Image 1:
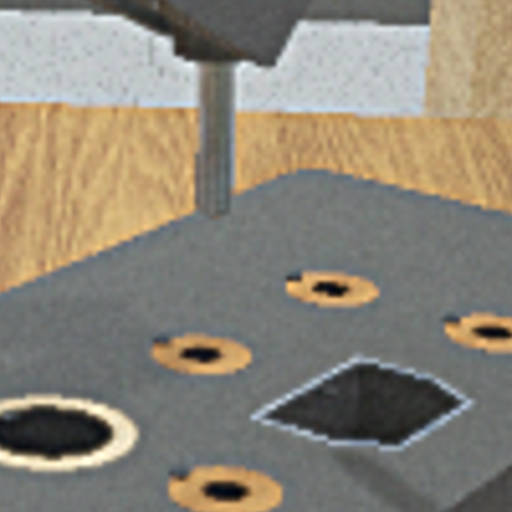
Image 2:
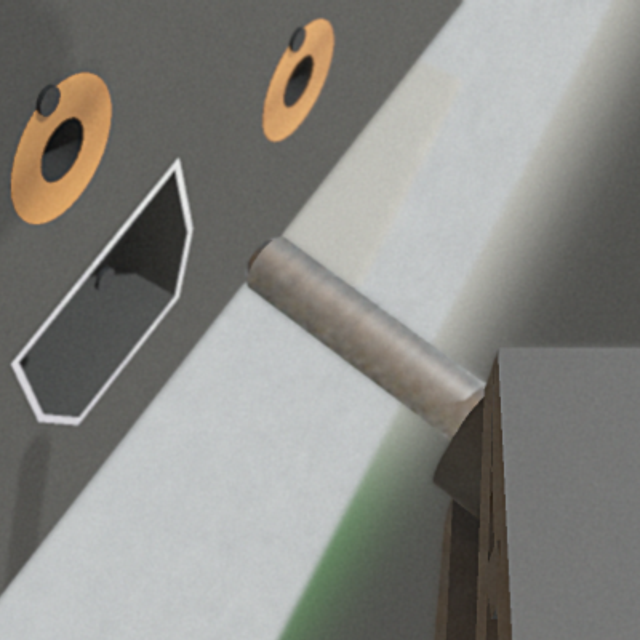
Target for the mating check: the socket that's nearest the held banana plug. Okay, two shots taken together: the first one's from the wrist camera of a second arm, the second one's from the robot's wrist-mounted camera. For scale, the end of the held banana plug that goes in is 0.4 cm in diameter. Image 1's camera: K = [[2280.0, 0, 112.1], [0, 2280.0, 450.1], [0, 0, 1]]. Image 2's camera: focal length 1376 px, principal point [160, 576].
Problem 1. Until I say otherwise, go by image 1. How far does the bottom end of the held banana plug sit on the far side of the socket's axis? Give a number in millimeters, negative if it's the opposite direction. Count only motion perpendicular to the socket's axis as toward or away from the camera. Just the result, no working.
0
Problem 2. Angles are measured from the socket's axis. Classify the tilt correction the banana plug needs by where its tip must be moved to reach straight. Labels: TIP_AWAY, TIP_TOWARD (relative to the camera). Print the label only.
TIP_TOWARD
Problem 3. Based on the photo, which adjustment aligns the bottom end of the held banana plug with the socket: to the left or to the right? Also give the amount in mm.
left, 1 mm
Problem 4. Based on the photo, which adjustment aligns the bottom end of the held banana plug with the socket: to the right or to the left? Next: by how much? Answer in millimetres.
left, 1 mm
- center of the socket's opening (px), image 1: [201, 354]
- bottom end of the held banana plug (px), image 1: [214, 211]
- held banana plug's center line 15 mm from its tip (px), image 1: [216, 75]
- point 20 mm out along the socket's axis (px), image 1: [211, 175]
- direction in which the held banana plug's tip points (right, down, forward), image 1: [0.01, 0.85, 0.52]
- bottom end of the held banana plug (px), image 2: [260, 257]
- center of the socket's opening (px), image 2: [62, 150]
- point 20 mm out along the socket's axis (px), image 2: [308, 283]
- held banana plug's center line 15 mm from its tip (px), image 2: [443, 394]
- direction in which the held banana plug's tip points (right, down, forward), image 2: [-0.72, -0.62, 0.30]
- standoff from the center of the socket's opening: 16 mm
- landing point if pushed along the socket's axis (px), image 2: [65, 152]
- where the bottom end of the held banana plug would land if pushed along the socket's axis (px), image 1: [206, 355]
